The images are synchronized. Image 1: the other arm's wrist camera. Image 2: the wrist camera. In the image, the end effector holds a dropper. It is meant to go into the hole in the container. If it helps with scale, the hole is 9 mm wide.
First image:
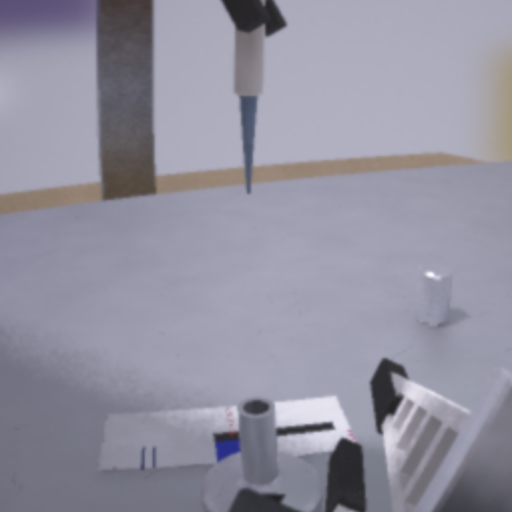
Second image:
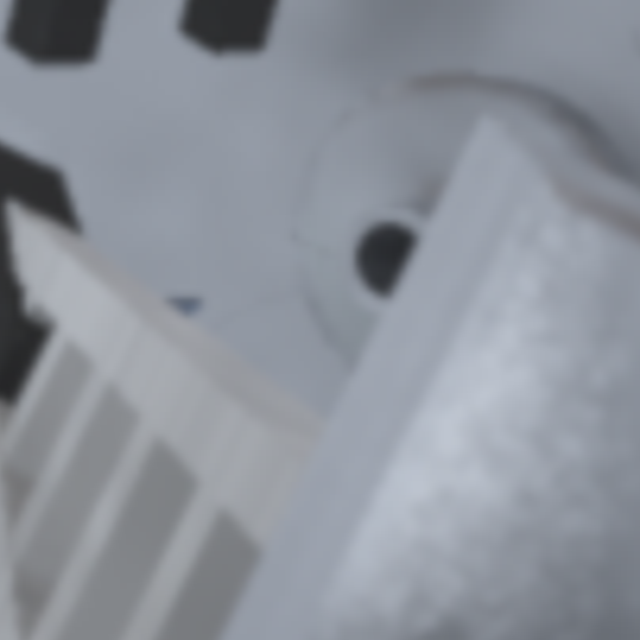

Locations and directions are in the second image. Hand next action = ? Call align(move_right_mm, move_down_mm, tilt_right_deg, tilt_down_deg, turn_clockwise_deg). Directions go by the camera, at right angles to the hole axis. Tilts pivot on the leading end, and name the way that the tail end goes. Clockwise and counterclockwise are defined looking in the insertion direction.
align(-0.1, 0.0, 0, 0, 0)
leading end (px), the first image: [248, 193]
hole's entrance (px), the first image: [256, 407]
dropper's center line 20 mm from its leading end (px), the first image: [248, 125]
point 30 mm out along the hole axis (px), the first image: [252, 327]
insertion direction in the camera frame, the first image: [-0.03, 0.96, 0.29]
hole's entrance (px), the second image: [391, 260]
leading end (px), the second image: [197, 303]
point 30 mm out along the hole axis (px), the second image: [323, 276]
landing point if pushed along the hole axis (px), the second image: [392, 260]
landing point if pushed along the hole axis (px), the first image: [256, 407]
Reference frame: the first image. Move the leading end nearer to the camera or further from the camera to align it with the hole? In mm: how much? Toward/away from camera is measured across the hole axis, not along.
0.0 mm
